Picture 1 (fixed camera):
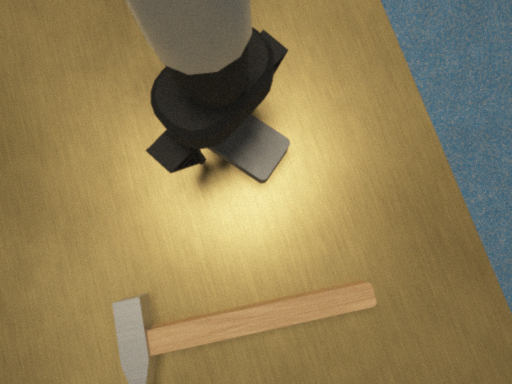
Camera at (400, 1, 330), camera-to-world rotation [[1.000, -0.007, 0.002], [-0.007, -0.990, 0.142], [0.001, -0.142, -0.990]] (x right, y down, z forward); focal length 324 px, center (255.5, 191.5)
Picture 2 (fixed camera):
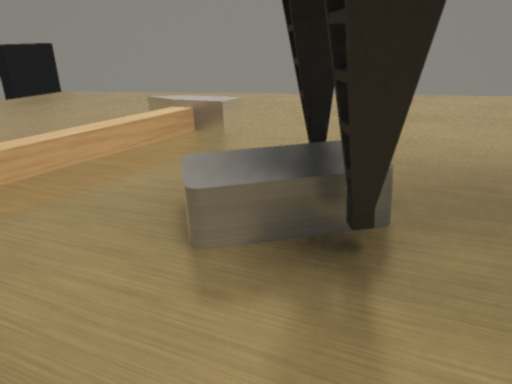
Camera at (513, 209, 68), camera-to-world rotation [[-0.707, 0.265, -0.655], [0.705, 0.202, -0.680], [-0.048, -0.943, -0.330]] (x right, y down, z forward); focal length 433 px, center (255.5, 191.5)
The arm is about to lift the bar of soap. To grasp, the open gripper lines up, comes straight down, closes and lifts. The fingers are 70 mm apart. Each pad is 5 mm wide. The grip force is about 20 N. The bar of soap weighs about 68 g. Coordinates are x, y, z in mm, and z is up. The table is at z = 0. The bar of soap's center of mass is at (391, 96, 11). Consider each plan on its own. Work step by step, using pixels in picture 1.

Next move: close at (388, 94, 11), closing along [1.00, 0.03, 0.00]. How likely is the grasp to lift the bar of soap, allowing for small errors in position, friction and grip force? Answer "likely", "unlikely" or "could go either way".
Open fingertips: (209, 147) and (278, 144)
Their height above the table: 11 mm
Way in: a finger hits the bar of soap at (207, 144).
Answer: unlikely

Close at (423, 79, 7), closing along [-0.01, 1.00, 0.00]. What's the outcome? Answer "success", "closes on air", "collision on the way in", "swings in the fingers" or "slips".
Open fingertips: (277, 127) and (278, 194)
Their height above the table: 7 mm
Way in: clear.
The fingers overlap it by 15 mm from their tips.
They meet a corner or a slope.
That's too steep for friction to hold.
Answer: slips

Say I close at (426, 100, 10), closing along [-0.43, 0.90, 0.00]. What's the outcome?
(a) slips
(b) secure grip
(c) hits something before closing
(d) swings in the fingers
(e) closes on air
Open fingertips: (265, 110) and (296, 170)
Their height above the table: 10 mm
Way in: clear.
The fingers overlap it by 13 mm from their tips.
They meet a corner or a slope.
That's too steep for friction to hold.
Answer: a
